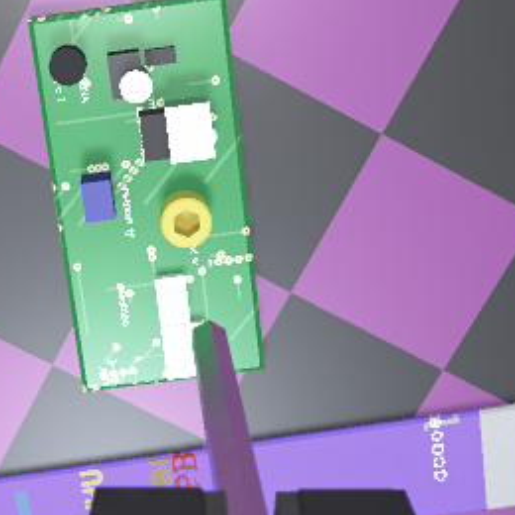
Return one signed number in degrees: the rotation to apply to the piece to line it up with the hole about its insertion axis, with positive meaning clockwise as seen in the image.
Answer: -8
